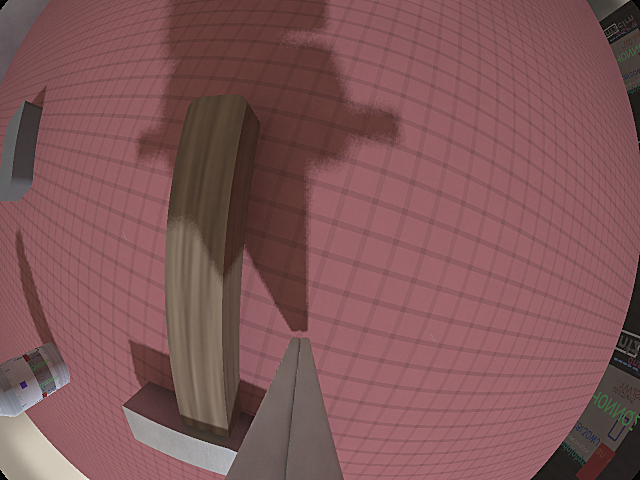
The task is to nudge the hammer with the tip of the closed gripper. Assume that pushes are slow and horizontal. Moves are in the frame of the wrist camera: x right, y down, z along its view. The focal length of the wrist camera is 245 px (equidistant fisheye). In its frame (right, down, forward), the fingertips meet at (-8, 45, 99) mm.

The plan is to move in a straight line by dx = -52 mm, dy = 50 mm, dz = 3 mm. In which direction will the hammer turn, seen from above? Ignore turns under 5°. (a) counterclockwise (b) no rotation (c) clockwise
a

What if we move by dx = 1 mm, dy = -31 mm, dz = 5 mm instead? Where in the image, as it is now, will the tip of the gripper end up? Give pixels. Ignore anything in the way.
(302, 274)
